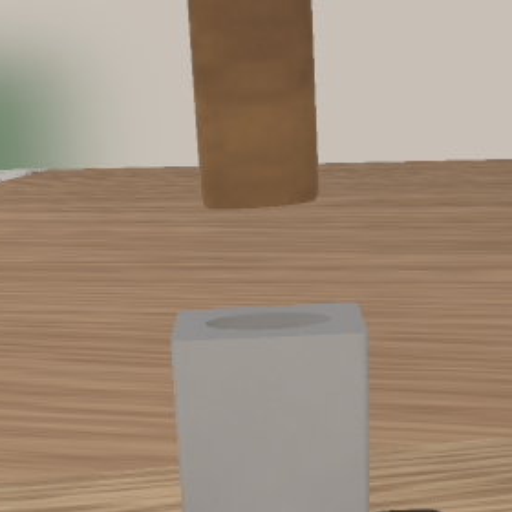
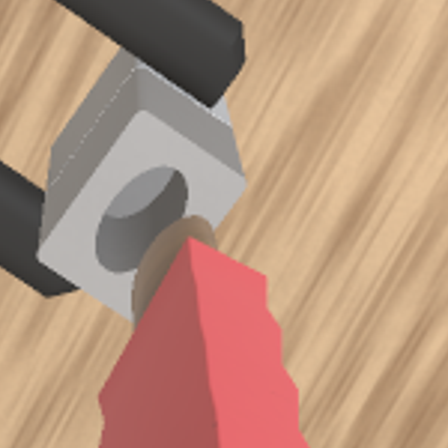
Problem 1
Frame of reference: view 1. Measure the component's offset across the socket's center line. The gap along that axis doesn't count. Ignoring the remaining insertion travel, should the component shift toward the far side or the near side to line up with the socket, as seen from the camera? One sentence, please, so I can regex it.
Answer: It should shift toward the near side.
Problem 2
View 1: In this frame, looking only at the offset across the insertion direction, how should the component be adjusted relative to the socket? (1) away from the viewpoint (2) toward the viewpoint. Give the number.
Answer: 2
